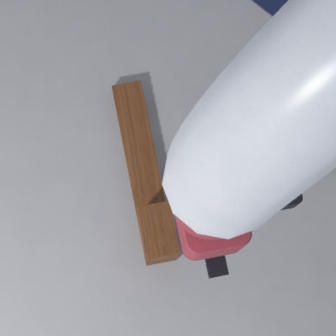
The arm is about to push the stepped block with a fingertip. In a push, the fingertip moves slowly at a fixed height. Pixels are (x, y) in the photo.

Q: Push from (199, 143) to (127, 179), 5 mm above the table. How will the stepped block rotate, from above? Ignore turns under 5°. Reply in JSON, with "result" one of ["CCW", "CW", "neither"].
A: {"result": "CCW"}
